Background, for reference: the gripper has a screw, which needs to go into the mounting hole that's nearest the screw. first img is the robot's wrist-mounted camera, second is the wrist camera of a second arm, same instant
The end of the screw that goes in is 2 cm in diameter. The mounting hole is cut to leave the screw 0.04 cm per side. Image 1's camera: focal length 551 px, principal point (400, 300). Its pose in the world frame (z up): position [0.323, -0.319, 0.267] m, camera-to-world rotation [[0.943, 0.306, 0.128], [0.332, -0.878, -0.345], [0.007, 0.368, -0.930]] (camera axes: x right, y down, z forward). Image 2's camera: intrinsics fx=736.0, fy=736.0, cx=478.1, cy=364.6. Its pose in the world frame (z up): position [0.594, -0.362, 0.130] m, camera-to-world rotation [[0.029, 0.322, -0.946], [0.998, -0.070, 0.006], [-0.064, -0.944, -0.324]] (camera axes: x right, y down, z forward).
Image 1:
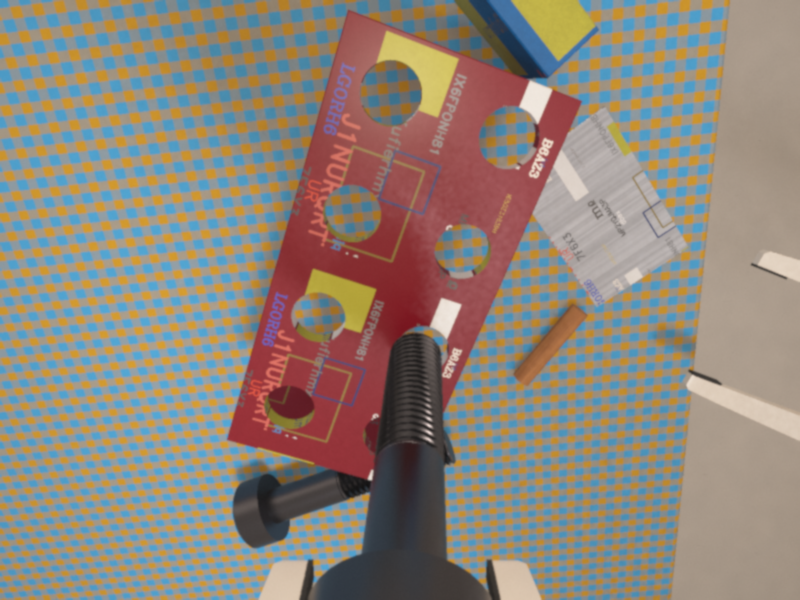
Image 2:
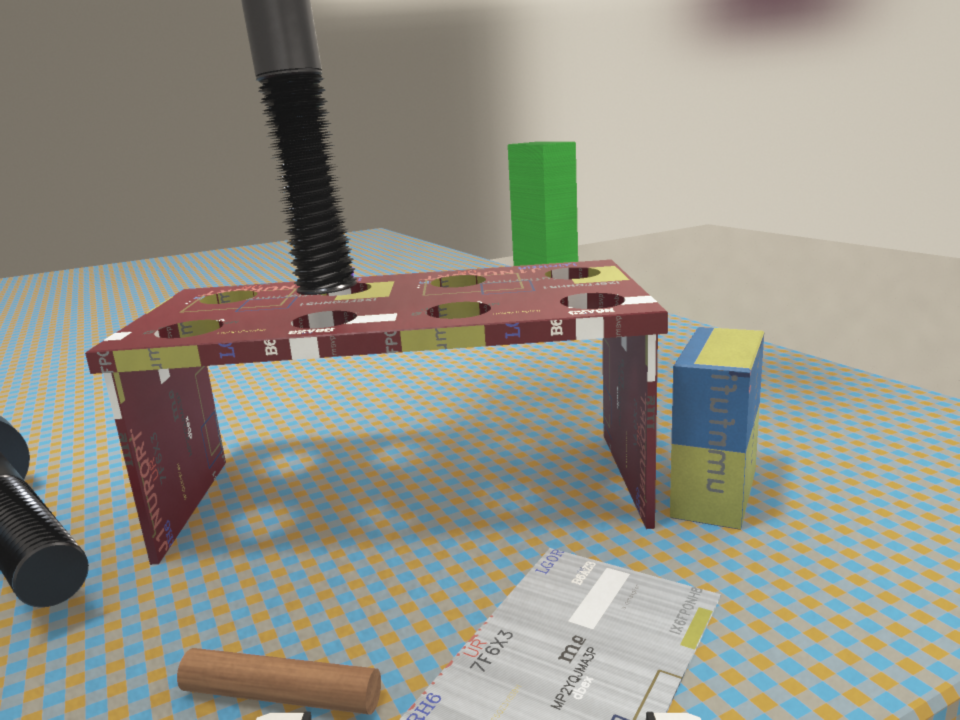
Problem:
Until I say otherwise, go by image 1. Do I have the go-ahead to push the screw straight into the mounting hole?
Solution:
Not yet. Tilt the screw's rear end 4° right, pivoting on its tip. Shift the screw 2.9 mm right and 3.0 mm to the far side. Then push it straight in.
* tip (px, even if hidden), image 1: (415, 354)
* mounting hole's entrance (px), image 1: (422, 350)
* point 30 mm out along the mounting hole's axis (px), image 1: (426, 389)
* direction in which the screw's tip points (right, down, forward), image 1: [0.05, -0.40, 0.92]
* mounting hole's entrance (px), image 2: (324, 319)
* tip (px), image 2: (327, 288)
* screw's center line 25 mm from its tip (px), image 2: (313, 209)
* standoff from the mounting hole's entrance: 8.9 mm
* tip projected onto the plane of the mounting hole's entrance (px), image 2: (330, 315)
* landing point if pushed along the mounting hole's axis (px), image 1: (414, 344)
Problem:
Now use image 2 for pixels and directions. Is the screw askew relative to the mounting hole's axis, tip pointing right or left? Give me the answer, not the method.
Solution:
right
